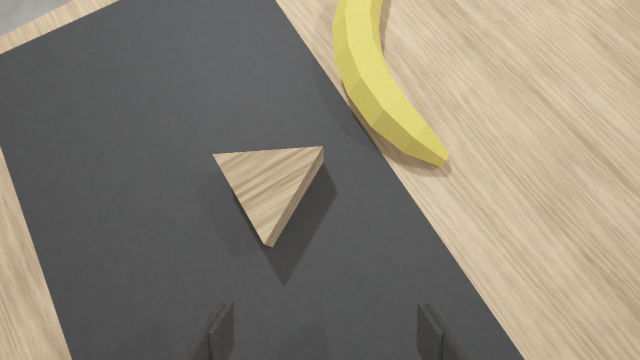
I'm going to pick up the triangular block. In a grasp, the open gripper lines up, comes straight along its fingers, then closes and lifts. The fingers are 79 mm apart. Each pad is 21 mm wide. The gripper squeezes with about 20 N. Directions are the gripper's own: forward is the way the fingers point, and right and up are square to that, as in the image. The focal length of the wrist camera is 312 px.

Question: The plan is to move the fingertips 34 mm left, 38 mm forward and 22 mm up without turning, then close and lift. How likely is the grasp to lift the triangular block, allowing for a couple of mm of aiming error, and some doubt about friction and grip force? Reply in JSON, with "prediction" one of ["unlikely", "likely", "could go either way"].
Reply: {"prediction": "unlikely"}

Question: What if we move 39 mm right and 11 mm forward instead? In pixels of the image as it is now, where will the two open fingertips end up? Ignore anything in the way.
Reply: [324, 311] and [493, 311]

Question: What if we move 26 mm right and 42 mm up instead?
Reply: [293, 227] and [481, 227]
